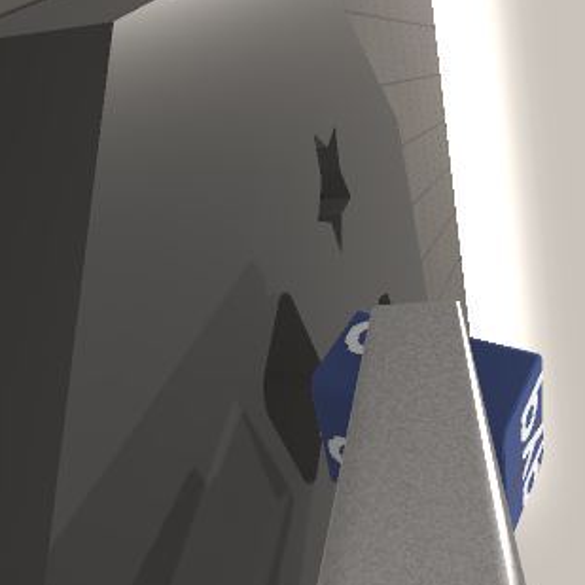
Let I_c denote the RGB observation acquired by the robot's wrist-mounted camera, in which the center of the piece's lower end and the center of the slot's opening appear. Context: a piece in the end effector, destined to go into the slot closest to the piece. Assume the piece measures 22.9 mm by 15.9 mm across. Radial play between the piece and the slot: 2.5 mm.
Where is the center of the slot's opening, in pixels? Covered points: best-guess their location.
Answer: (298, 389)
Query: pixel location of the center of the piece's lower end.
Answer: (345, 396)
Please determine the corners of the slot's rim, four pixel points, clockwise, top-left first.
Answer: (283, 278), (329, 382), (313, 497), (258, 399)
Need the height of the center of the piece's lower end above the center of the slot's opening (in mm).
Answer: 8
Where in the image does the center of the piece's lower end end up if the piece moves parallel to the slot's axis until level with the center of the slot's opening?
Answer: (292, 398)
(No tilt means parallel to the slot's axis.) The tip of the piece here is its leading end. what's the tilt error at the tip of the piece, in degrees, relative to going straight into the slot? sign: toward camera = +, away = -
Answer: -9°
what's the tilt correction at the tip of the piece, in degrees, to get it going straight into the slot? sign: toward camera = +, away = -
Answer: +9°
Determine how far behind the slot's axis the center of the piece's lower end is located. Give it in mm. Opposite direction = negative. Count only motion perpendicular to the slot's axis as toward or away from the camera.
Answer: -3
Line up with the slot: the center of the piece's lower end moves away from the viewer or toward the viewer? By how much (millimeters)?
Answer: 3 mm away
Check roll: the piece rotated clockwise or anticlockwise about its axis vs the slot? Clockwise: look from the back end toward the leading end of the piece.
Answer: clockwise
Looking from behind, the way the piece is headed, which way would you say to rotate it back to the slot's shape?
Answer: Counterclockwise.
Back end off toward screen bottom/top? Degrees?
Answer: Toward screen bottom, 17°
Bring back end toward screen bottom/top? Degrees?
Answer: Toward screen top, 17°
